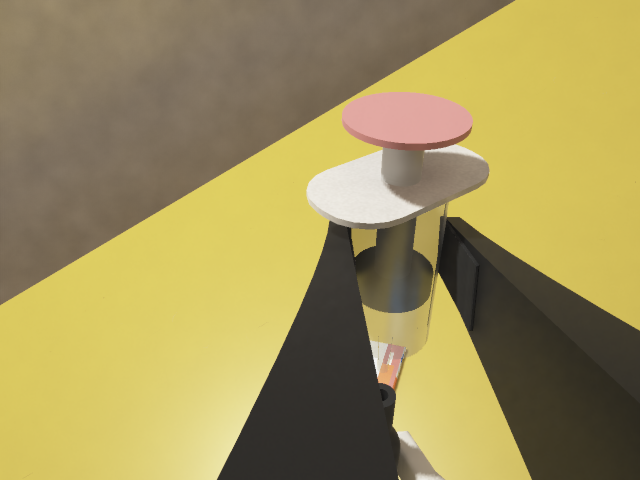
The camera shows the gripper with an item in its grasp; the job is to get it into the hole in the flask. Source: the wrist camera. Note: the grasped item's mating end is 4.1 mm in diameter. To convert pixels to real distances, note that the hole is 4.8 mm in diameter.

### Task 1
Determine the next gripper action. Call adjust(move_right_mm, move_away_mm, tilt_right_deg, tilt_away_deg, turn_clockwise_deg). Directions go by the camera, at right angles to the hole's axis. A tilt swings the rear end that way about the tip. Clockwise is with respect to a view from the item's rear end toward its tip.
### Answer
adjust(0.1, 0.0, 0, 0, 0)
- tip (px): (382, 368)
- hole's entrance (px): (380, 394)
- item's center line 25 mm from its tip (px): (388, 305)
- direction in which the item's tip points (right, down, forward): [0.00, 0.82, 0.57]
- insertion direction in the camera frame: [-0.01, 0.82, 0.57]
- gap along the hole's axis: 11.7 mm
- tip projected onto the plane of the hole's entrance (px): (380, 394)
